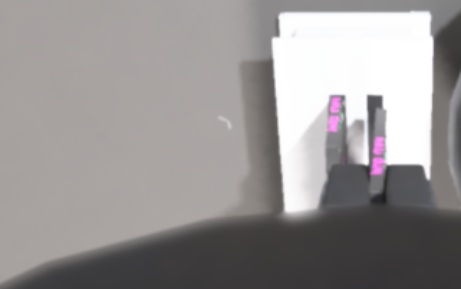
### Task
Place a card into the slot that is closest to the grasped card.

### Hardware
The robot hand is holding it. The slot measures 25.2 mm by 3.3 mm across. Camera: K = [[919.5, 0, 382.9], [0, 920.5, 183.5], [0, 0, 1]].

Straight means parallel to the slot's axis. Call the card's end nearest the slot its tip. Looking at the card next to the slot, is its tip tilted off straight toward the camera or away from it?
Its tip is tilted off away from the camera.
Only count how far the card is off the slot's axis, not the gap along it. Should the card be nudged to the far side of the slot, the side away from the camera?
Yes
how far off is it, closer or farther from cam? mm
closer, 1 mm
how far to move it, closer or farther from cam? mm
farther, 1 mm
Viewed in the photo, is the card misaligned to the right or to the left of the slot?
Right
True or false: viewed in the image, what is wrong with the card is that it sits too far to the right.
True
